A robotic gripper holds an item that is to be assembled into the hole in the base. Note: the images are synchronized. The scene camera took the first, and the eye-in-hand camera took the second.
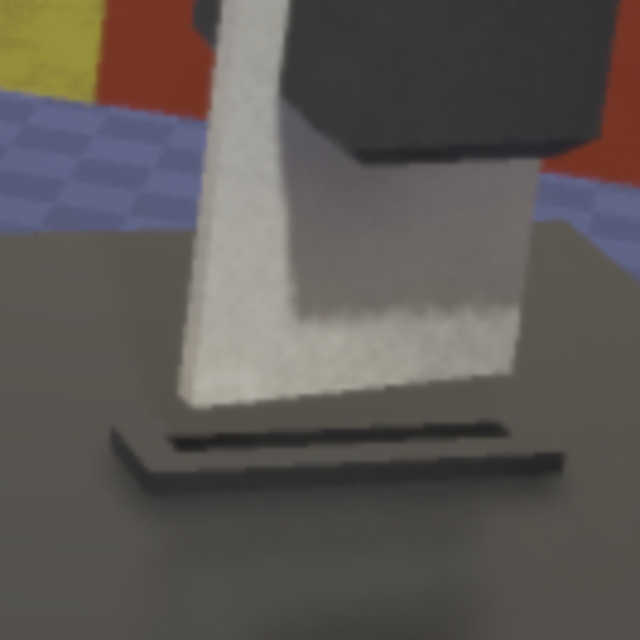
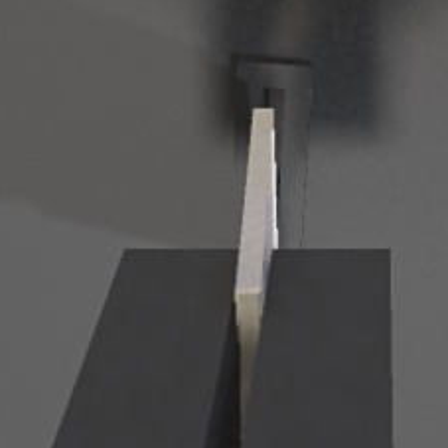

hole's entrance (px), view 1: (341, 436)
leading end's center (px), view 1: (347, 385)
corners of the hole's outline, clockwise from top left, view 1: (164, 436), (498, 421), (513, 436), (177, 452)
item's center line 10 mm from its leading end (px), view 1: (364, 248)
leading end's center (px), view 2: (266, 203)
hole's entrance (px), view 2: (268, 185)
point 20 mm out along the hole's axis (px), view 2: (250, 288)
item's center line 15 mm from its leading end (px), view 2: (261, 286)
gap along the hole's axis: 3.8 mm
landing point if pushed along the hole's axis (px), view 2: (269, 186)
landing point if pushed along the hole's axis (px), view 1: (340, 437)

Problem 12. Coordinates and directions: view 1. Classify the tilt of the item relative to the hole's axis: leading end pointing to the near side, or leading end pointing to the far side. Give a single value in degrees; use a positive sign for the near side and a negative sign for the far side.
-4

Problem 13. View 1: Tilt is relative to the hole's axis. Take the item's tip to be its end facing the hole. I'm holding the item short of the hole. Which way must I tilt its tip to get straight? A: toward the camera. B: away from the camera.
A

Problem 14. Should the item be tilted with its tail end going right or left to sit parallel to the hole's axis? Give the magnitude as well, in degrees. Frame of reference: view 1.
0°

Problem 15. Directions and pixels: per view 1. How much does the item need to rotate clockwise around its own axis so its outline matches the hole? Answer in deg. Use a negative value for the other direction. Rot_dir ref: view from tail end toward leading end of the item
4
